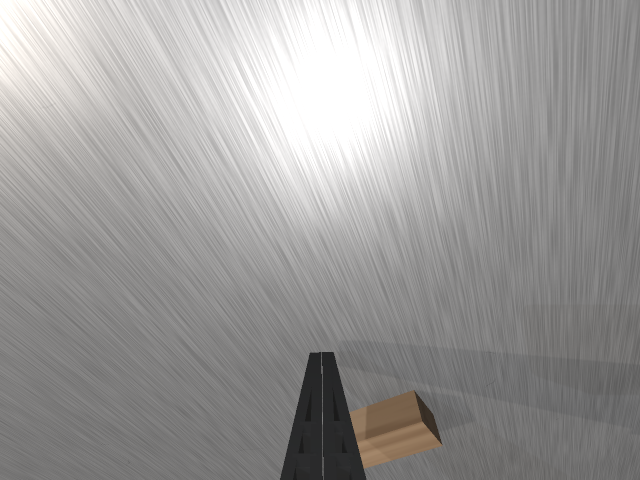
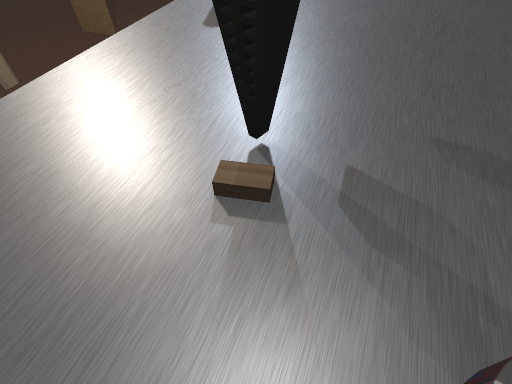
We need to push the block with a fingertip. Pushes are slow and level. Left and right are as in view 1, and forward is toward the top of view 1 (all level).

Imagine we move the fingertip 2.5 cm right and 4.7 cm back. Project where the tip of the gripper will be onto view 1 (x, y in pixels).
(380, 438)

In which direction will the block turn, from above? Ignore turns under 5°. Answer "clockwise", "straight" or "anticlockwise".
anticlockwise

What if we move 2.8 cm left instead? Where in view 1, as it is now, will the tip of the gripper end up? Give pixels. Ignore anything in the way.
(239, 365)
